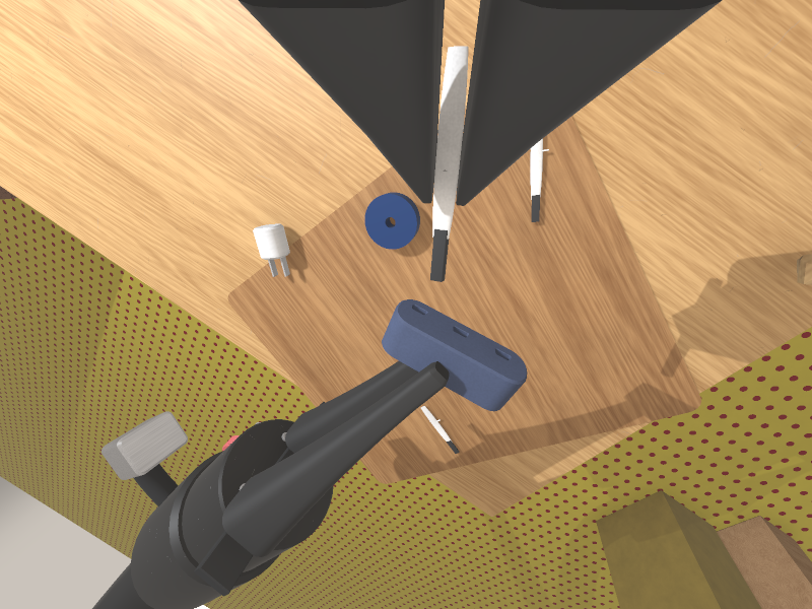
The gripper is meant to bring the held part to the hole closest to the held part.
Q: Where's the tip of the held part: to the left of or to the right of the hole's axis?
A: Right
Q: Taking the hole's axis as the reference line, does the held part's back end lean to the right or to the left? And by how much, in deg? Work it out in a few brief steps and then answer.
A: Tip at [436, 280]
50 mm back along its center line: [451, 119]
If it were straight, that would be at [509, 132]
The difference has a component of 59.5 px to the left
At about 3.56 px/mm, that's 59.5 / 3.56 = 16.7 mm
Its back end leans asin(16.7 / 50) = 20° that way, so its tip points to the right
Final answer: Left, 20°
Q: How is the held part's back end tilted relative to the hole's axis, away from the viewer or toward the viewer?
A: Away
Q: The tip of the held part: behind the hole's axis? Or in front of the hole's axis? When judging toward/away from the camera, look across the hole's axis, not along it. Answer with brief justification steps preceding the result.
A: Tip at [436, 280], hole at [419, 309]
Gap along the axis ≈ 11.6 mm
Pushed straight in, it lands at [424, 304]
Its miss has a component of 6.9 px away from the viewer
Scale that way ≈ 1.48 px/mm
Offset = 6.9 / 1.48 = 4.7 mm
Final answer: Behind
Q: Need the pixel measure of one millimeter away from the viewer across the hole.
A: 1.5
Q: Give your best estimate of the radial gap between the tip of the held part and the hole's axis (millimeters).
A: 4.7 mm
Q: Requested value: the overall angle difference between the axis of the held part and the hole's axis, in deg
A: 20°
